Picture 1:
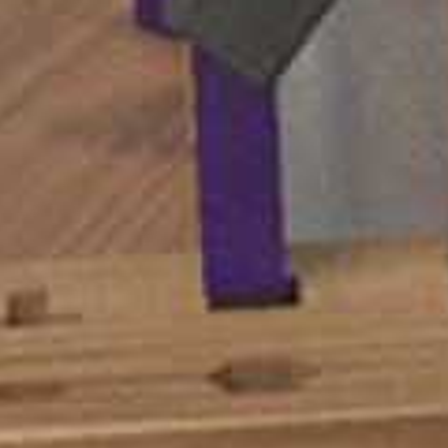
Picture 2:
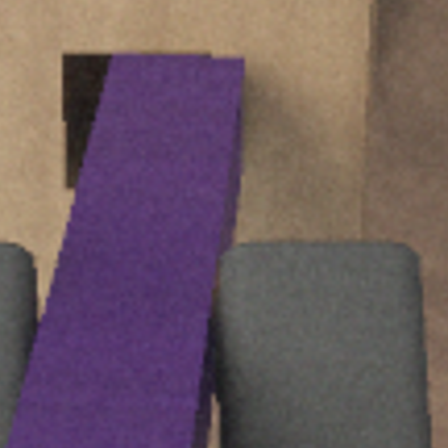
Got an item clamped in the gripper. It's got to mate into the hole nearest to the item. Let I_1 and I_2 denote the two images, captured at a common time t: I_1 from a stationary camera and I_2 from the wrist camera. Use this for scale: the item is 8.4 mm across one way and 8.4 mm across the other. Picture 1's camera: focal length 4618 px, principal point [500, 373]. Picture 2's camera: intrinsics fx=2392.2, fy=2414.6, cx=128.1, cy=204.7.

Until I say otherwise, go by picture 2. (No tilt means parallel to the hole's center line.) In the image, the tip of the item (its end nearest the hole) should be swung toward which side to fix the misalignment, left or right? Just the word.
left
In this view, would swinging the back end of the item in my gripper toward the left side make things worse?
Yes
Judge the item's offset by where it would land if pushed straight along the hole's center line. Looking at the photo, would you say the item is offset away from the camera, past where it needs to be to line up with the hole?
No
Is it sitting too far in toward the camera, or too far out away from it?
Too far in toward the camera
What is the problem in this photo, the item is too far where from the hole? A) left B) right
B
